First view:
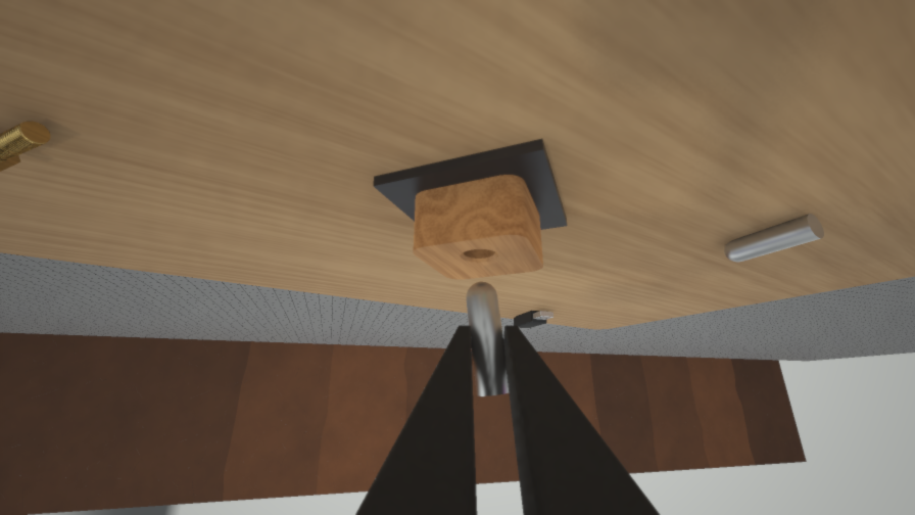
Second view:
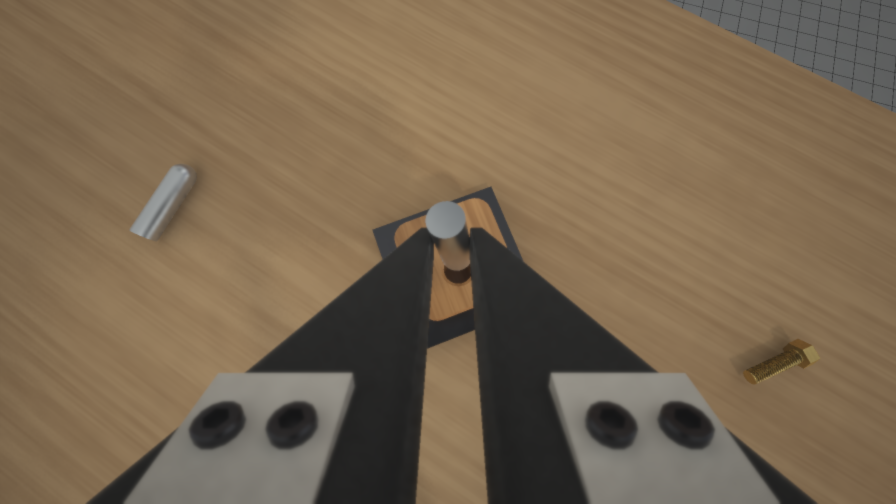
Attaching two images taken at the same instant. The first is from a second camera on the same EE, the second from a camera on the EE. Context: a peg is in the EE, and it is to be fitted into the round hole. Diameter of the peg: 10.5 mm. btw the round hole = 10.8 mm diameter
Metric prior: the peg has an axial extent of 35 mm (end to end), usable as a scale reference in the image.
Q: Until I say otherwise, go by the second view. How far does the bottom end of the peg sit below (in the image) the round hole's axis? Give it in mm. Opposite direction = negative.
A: -1.9
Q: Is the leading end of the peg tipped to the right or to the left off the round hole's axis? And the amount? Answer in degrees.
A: 6° right
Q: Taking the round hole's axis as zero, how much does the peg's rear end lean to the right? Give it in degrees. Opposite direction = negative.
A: -6
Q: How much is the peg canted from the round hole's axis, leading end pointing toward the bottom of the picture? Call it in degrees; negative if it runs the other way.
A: 6
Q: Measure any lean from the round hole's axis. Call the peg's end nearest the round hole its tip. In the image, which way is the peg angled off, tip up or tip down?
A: Tip down
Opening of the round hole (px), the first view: (479, 256)
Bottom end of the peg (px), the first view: (479, 282)
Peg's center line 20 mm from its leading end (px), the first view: (487, 343)
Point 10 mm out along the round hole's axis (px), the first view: (479, 284)
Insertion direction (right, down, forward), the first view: [0.00, -0.94, 0.35]
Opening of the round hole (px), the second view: (458, 268)
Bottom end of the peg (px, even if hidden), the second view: (458, 259)
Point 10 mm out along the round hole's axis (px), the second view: (458, 264)
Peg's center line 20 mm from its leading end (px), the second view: (451, 239)
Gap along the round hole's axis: 8.6 mm
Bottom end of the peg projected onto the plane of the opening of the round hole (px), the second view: (457, 263)
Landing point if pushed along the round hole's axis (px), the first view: (479, 258)
